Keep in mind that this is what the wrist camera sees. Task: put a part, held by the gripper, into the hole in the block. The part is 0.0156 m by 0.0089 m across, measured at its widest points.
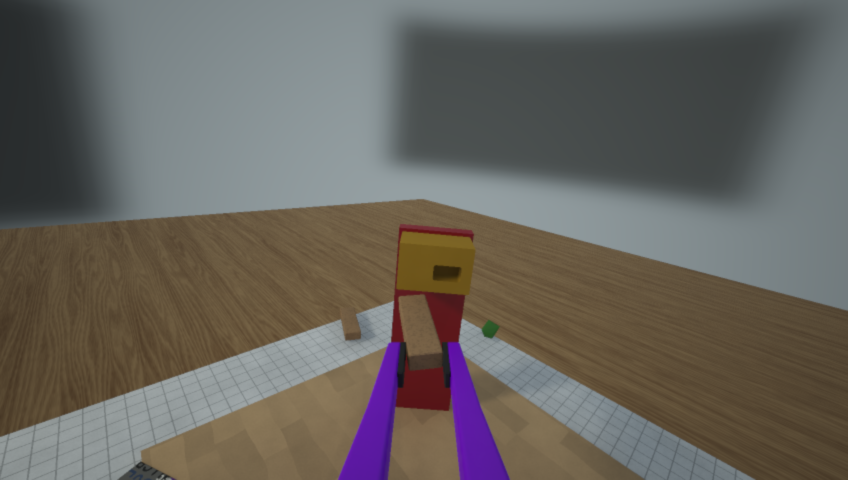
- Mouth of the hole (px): [447, 273]
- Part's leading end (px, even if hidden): [411, 301]
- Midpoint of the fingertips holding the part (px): [423, 348]
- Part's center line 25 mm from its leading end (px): [417, 326]
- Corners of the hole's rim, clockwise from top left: [433, 264], [462, 267], [459, 282], [432, 280]
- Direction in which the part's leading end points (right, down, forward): [-0.16, -0.35, 0.92]
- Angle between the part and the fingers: 10°
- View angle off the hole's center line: 23°
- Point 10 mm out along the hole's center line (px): [448, 280]
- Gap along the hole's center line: 3.5 mm
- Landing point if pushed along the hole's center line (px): [412, 298]
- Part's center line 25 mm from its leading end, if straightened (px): [410, 324]

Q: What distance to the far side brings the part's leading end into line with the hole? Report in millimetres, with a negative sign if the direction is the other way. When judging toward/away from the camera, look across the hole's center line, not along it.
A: -15.3

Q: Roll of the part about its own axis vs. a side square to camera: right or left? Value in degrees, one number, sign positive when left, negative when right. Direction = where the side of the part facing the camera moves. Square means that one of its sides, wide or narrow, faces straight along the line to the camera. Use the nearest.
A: -11

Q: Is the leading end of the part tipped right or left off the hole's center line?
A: Left

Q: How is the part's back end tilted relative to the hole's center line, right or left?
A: Right

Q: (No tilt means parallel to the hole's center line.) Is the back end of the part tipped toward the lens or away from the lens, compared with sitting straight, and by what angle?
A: Away from the lens, 4°

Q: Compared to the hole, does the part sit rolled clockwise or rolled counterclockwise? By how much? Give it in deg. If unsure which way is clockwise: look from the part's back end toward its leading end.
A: 5° counterclockwise

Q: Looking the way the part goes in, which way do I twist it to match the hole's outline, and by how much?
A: Clockwise, 5°
